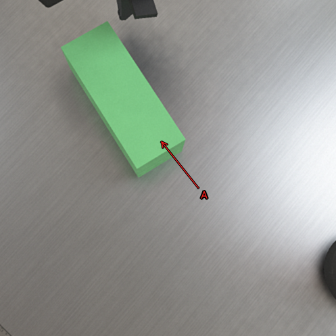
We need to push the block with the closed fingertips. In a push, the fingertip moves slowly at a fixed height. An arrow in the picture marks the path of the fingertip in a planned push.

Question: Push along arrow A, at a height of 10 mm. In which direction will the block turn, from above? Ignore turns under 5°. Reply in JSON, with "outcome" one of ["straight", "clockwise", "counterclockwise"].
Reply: {"outcome": "straight"}
